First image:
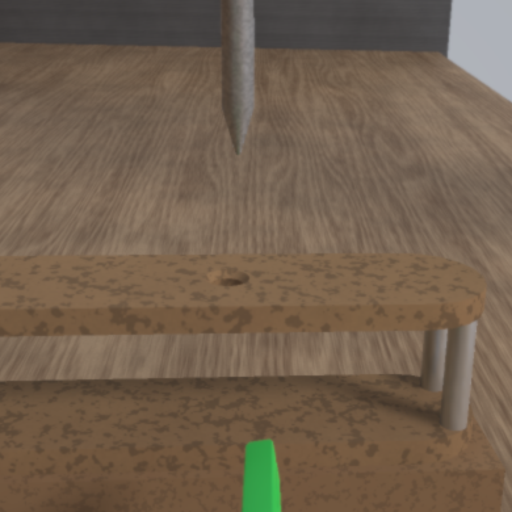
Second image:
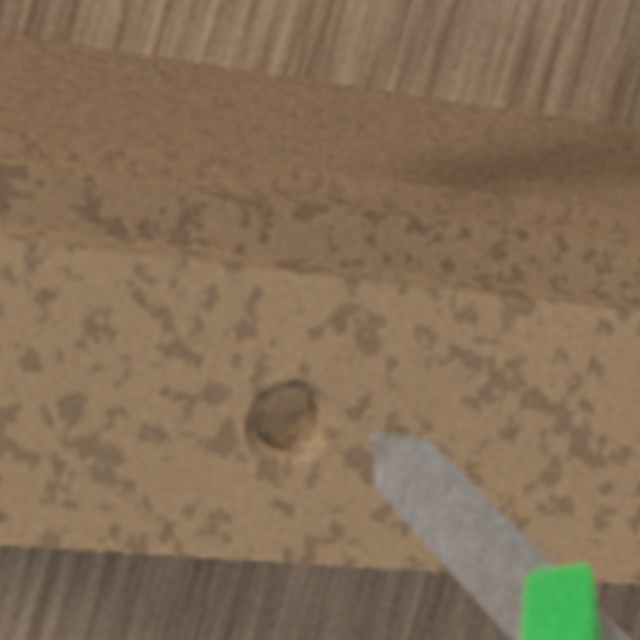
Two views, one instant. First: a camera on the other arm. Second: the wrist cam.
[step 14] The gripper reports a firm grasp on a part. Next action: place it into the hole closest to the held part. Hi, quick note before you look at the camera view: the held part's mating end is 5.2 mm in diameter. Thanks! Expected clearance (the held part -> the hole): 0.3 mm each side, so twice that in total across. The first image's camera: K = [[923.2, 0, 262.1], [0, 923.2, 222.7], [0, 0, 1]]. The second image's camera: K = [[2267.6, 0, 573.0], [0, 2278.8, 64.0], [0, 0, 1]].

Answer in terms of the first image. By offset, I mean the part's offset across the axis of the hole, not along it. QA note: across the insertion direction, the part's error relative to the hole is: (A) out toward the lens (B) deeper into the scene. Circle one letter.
A
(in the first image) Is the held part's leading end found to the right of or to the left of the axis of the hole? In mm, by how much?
1.6 mm right
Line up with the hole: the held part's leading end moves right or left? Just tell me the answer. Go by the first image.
Left
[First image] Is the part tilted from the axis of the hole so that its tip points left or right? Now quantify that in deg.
1 degree right
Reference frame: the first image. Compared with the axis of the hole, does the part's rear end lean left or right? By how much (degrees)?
1 degree left
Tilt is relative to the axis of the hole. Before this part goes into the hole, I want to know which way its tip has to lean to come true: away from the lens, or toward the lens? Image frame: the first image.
Toward the lens
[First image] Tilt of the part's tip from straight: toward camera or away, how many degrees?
Away, 2°
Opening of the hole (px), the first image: [227, 277]
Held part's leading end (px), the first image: [238, 154]
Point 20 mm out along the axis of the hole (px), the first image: [228, 170]
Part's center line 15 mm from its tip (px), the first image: [237, 63]
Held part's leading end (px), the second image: [375, 436]
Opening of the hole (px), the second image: [290, 423]
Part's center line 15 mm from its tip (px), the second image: [441, 505]
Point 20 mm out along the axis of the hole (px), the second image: [352, 512]
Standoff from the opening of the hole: 24.8 mm
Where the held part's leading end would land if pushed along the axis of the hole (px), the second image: [294, 335]
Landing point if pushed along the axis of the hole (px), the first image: [236, 294]
